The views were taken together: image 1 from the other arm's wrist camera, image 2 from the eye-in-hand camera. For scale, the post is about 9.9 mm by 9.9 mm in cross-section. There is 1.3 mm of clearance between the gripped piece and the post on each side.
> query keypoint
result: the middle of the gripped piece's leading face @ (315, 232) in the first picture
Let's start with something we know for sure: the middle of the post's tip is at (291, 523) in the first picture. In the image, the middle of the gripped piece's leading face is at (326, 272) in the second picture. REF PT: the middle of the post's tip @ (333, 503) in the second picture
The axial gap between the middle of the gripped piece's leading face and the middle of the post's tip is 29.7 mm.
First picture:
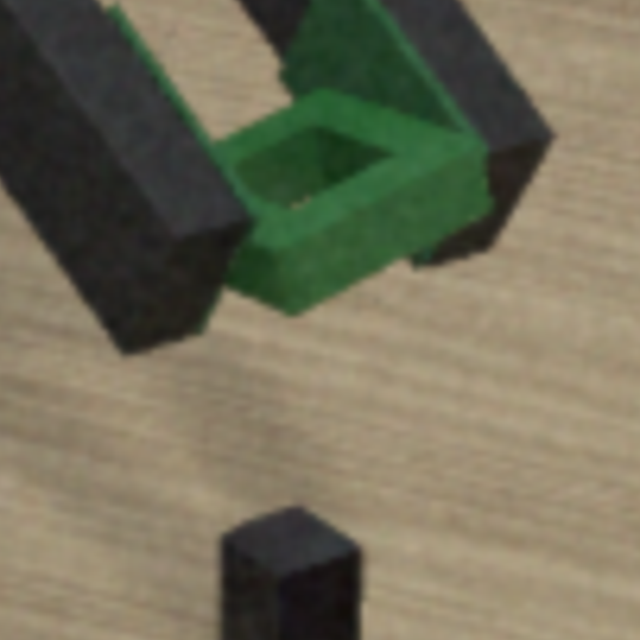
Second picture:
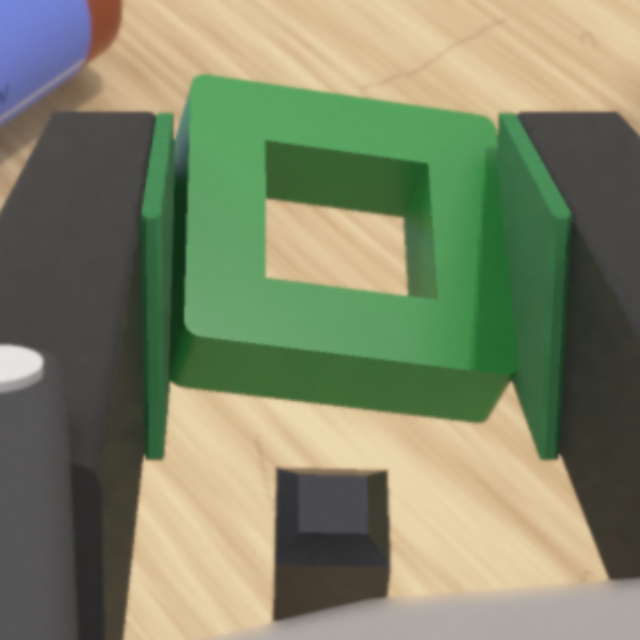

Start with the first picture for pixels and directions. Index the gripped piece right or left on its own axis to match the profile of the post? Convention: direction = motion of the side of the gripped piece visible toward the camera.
left
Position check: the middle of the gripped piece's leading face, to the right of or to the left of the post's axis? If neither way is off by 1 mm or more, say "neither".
right
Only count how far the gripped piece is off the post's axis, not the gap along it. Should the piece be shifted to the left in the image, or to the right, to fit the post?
It should be shifted to the left.
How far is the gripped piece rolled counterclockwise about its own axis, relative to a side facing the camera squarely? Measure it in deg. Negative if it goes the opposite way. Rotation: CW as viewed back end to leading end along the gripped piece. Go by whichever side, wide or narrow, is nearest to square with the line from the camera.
33
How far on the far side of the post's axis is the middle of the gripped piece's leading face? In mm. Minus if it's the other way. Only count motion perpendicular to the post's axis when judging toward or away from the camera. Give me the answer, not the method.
0.2
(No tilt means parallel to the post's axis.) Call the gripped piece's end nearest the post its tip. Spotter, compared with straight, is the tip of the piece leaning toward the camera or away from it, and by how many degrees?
Away from the camera, 4°
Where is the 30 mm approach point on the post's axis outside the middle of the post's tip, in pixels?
(294, 229)
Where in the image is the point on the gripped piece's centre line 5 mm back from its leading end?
(305, 183)
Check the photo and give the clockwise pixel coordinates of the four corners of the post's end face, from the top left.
(248, 519), (298, 503), (334, 526), (284, 542)
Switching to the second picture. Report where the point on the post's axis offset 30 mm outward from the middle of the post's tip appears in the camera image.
(349, 280)
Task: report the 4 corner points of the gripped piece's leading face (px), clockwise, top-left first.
(174, 129), (468, 171), (490, 427), (165, 388)
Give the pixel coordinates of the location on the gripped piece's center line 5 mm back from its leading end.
(343, 233)
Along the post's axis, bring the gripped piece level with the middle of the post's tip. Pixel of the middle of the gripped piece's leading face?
(314, 493)
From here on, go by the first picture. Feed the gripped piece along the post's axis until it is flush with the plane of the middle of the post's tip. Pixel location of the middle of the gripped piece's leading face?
(311, 522)
